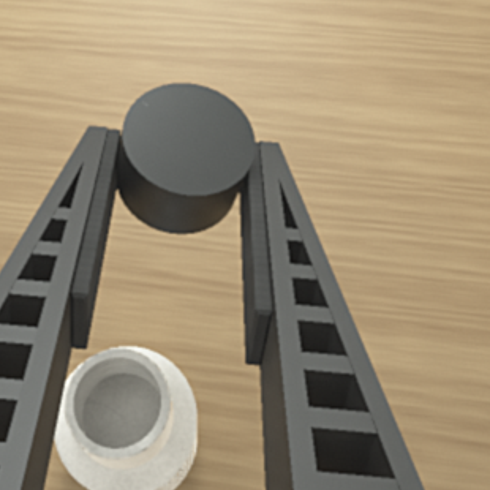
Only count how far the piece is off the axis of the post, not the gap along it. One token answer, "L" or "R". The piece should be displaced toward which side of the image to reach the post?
L

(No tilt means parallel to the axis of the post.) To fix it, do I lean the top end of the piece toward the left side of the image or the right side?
Left side

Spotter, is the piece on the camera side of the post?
No

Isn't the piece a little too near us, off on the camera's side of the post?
No

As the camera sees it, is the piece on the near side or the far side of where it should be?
the far side
